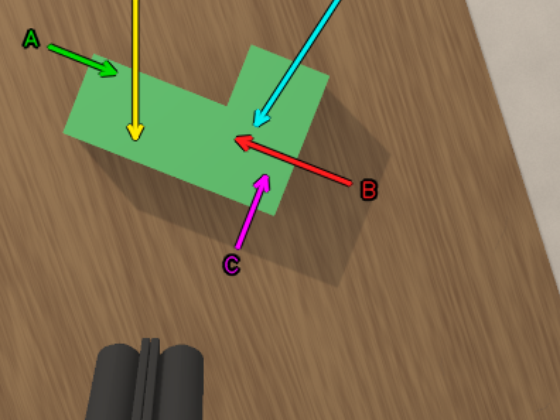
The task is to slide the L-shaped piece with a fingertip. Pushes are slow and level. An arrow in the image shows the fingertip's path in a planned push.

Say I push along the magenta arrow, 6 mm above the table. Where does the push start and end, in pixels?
From [237, 247] to [265, 177]

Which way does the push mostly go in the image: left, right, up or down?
up

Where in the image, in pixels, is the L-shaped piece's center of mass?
[205, 126]

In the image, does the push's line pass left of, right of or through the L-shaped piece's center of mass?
Right of it

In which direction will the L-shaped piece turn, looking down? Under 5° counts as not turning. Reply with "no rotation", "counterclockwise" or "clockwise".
counterclockwise
